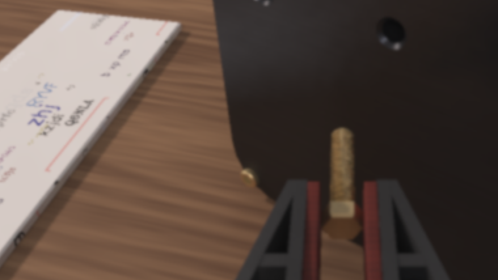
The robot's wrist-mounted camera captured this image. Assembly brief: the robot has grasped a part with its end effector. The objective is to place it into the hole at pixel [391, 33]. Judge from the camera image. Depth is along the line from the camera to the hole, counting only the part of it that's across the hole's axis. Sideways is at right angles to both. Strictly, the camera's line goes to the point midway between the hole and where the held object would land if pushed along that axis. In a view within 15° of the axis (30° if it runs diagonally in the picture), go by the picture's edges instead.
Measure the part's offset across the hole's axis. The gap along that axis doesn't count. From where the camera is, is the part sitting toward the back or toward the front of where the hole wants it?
back

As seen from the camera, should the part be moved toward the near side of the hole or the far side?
near

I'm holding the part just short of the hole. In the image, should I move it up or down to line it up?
up

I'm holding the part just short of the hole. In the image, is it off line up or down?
down

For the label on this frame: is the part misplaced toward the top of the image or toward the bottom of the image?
Bottom

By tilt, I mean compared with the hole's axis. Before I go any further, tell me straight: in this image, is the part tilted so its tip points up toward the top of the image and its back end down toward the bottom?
Yes

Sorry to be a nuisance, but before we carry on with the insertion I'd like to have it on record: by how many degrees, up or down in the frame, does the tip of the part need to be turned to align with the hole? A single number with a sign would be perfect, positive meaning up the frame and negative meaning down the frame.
-28°

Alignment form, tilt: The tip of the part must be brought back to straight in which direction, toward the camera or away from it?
The tip must be brought back 19° toward the camera.
